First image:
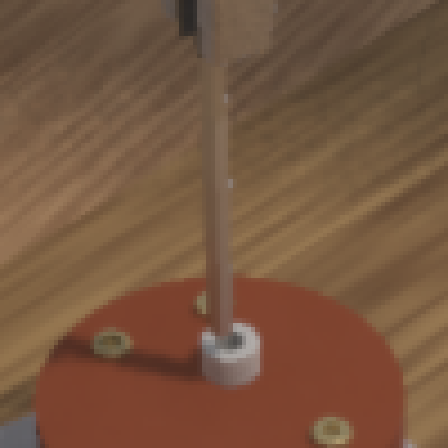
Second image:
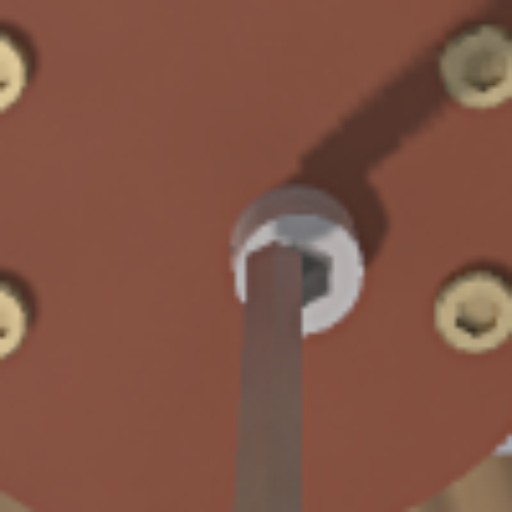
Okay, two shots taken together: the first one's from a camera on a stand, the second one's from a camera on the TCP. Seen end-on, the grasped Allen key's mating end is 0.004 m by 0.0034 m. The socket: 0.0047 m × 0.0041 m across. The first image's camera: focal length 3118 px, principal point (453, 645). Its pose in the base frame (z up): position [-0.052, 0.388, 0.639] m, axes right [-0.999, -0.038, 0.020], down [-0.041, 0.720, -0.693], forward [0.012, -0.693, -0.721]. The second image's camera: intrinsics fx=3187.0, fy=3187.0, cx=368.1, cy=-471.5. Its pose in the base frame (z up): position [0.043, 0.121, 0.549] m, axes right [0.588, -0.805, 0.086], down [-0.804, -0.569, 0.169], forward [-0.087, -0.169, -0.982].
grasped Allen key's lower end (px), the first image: (220, 328)
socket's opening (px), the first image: (229, 341)
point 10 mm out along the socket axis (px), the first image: (227, 284)
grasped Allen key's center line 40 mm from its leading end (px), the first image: (213, 98)
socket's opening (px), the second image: (299, 274)
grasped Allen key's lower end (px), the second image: (274, 269)
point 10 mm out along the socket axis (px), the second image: (309, 341)
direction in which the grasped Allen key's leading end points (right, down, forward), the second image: [-0.02, -0.14, 0.99]
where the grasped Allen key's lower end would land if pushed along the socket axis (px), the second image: (270, 240)
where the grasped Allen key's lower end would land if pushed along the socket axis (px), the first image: (221, 354)
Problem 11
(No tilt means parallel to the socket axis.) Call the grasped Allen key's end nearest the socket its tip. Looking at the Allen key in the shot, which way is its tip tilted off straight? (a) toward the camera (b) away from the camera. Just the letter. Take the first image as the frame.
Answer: b
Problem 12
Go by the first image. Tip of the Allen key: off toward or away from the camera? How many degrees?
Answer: Away, 4°
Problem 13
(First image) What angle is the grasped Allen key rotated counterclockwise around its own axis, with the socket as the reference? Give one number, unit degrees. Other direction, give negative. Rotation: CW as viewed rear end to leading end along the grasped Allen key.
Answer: 0
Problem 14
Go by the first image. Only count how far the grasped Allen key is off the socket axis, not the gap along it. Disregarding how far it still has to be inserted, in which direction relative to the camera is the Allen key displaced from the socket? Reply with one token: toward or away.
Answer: toward
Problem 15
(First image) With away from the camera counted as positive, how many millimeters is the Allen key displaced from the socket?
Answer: -2.7 mm
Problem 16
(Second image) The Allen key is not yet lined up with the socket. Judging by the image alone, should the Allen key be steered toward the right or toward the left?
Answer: Toward the right
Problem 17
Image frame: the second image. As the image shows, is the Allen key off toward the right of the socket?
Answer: No
